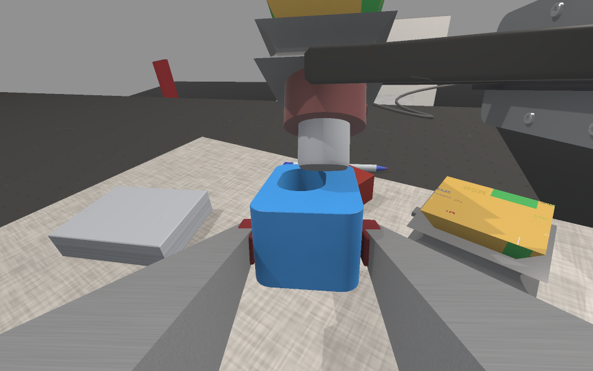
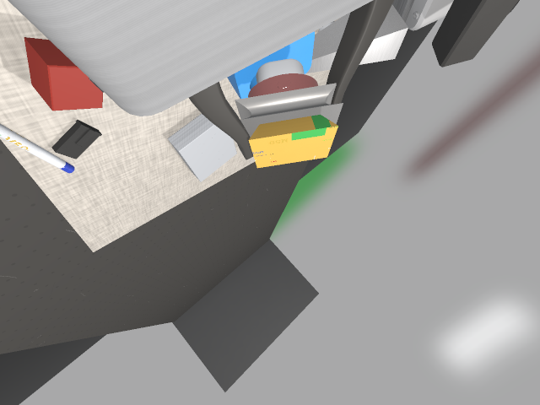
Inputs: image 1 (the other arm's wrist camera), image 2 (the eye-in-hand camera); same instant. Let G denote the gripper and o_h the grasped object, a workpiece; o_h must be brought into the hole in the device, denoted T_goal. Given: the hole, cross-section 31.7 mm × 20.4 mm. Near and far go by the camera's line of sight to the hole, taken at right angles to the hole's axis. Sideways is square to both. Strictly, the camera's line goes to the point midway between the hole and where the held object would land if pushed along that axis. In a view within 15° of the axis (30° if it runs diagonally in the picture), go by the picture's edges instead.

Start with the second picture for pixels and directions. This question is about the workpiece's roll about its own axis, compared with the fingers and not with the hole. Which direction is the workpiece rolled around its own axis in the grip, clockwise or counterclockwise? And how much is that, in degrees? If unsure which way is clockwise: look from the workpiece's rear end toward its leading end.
0.0°
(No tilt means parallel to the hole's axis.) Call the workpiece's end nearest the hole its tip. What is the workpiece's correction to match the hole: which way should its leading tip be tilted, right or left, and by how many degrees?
Left, 20.0 degrees
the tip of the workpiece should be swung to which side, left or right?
left
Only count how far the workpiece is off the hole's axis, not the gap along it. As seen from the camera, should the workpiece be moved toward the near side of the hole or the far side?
far
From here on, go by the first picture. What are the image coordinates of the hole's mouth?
(302, 178)
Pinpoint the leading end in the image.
(323, 168)
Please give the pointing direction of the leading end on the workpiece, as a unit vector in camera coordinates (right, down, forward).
[-0.02, 1.00, -0.03]
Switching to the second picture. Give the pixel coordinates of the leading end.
(279, 71)
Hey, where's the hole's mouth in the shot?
(269, 78)
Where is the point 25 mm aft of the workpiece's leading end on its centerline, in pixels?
(284, 104)
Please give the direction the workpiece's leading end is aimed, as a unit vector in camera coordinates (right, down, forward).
[-0.14, -0.97, 0.22]
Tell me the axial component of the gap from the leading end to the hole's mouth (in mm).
6.1
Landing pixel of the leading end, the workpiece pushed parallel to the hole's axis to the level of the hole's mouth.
(274, 65)
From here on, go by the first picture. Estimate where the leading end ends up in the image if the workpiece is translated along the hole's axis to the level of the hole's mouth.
(323, 182)
